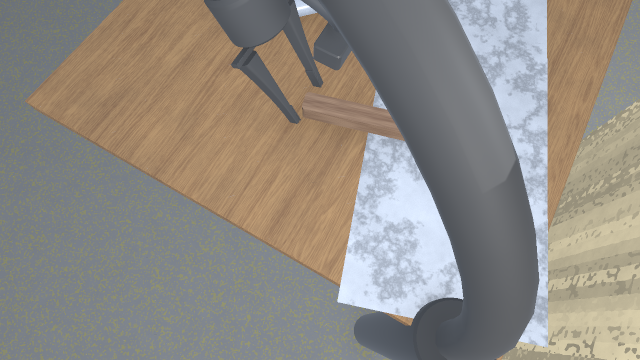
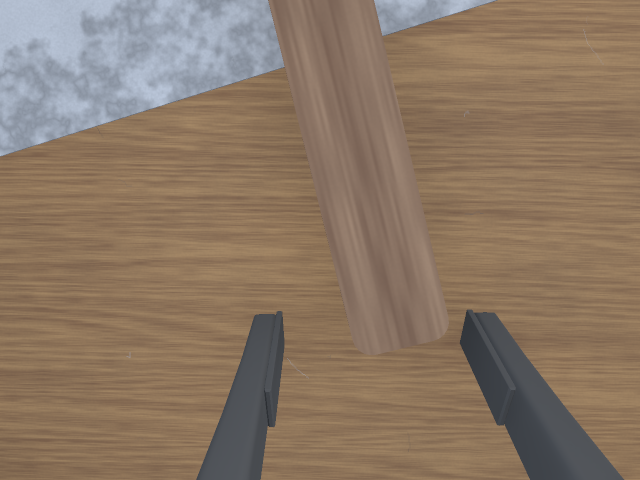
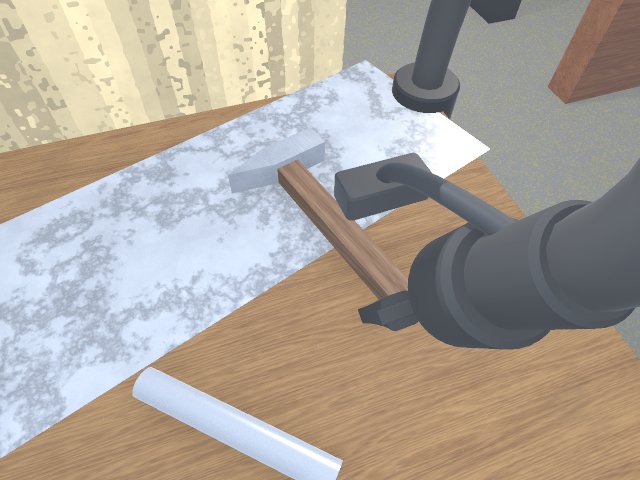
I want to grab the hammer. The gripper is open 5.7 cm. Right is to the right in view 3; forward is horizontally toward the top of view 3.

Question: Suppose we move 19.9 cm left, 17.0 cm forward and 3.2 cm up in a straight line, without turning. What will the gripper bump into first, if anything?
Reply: The hammer
